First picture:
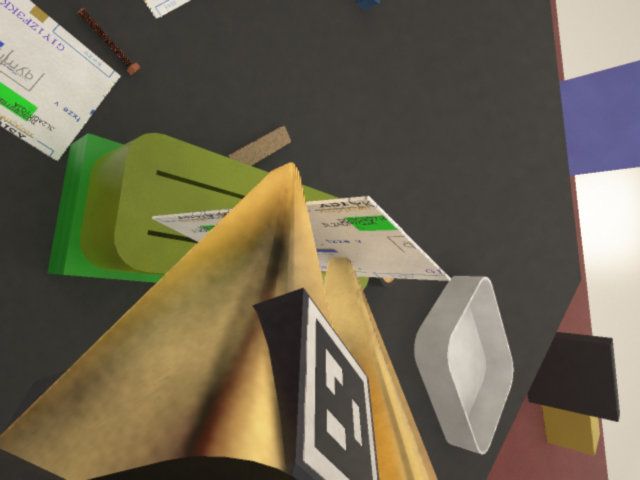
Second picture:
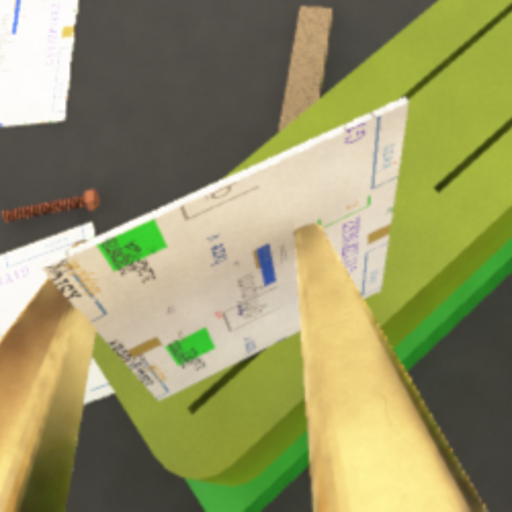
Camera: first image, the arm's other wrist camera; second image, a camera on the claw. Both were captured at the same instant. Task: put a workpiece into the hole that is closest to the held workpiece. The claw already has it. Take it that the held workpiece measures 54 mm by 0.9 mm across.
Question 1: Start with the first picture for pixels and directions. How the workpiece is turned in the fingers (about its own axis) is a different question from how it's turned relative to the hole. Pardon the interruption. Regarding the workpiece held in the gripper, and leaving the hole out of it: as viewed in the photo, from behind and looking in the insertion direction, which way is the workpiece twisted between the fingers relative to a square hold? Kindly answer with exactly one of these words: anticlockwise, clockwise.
anticlockwise
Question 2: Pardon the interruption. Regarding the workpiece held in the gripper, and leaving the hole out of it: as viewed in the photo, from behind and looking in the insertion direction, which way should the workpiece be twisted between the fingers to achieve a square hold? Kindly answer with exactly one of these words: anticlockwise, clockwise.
clockwise
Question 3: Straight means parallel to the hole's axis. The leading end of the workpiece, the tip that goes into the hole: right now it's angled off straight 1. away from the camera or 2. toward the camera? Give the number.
2
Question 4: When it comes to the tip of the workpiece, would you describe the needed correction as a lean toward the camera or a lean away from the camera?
Away
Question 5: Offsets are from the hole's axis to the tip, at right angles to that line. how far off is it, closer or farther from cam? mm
closer, 4.6 mm
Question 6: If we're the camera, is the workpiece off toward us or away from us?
toward us
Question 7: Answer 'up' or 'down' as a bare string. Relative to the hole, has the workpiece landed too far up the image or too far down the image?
down
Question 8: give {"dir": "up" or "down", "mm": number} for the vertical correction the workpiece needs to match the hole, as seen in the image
{"dir": "up", "mm": 1.3}
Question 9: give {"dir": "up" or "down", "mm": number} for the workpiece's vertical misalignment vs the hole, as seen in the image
{"dir": "down", "mm": 1.3}
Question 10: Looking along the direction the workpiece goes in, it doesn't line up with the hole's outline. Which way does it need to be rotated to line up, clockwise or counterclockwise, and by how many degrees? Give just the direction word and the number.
counterclockwise 14
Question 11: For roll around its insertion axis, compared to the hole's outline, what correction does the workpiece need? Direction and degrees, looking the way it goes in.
Counterclockwise 14°
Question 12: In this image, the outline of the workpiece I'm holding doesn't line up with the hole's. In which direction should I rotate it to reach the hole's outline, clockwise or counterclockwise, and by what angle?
Counterclockwise, 14°.
